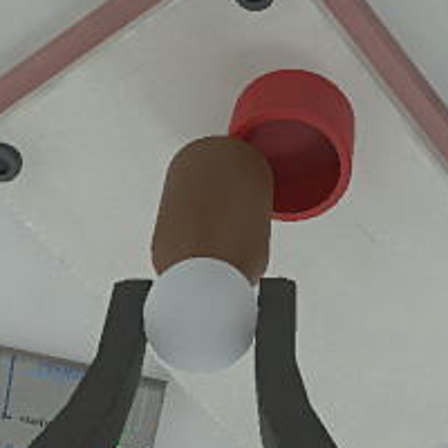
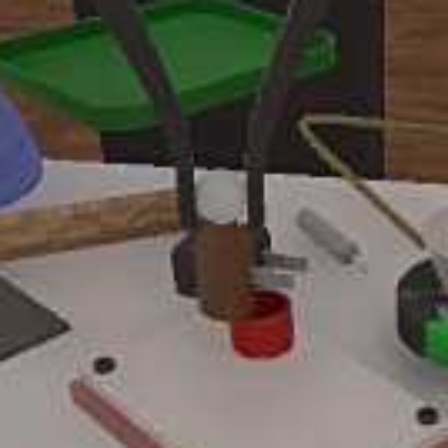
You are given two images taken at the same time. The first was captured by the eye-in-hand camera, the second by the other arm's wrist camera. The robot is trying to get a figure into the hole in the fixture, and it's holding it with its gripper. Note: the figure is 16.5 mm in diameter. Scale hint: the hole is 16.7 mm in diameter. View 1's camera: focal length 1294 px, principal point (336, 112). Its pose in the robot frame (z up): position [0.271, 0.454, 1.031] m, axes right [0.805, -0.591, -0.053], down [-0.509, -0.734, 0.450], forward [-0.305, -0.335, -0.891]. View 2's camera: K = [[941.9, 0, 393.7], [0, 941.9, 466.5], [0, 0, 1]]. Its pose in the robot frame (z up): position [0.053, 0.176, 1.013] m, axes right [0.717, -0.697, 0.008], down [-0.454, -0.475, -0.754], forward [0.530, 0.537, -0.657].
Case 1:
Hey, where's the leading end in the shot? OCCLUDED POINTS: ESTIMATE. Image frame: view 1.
(219, 182)
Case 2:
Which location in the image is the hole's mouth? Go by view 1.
(286, 166)
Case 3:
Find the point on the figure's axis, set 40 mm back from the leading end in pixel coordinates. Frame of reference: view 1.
(199, 334)
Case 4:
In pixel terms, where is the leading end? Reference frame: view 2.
(226, 308)
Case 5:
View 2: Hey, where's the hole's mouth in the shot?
(259, 304)
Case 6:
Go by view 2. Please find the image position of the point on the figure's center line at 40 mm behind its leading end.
(220, 182)
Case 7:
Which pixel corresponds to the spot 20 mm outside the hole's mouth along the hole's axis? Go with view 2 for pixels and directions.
(254, 245)
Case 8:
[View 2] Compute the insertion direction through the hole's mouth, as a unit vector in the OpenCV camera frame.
[-0.01, 0.75, 0.66]
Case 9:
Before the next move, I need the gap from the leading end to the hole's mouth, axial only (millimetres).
0.7 mm
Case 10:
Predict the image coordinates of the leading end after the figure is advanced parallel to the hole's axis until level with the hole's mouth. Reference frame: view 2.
(226, 310)
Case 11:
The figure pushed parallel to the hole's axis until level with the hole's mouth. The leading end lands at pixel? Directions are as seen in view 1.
(220, 179)
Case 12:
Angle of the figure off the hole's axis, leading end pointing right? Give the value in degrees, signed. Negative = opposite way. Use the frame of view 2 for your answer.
-4
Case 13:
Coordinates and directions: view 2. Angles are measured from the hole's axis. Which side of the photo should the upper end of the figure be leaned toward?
The left.
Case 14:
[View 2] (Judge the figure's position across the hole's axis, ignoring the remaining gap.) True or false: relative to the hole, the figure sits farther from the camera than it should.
False
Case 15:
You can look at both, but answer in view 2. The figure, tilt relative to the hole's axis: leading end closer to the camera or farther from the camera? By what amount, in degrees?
Closer, 1°
